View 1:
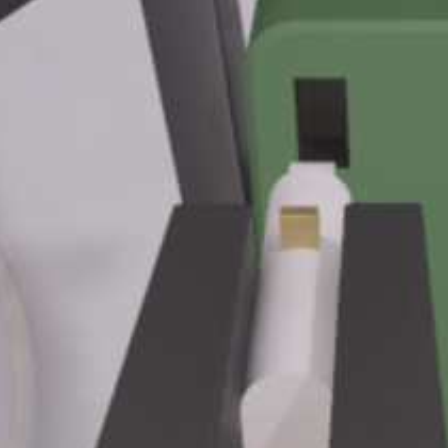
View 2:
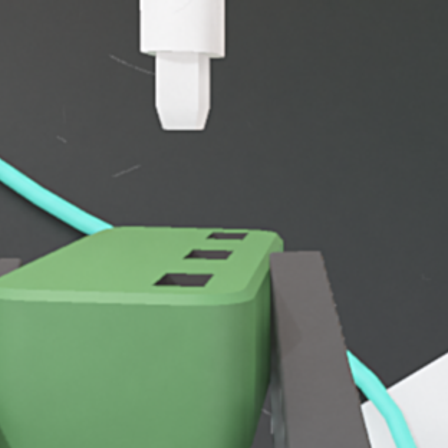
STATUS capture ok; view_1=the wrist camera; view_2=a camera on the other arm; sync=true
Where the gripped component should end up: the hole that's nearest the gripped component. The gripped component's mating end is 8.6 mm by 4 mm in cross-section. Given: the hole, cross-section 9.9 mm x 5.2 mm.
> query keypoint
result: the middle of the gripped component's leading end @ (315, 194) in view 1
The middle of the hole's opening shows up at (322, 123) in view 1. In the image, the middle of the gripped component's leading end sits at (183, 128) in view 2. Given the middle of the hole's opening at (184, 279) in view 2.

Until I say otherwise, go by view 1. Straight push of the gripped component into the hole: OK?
Yes. It's lined up and straight, so guide it straight in.
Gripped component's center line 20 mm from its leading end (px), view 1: (305, 308)
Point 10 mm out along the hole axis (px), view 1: (317, 170)
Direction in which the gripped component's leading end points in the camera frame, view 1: [-0.04, -0.60, 0.80]
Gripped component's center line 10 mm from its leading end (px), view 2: (183, 22)
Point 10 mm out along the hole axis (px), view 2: (184, 179)
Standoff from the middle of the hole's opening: 15.0 mm
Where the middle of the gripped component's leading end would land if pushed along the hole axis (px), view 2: (184, 279)
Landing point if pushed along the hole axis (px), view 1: (322, 123)
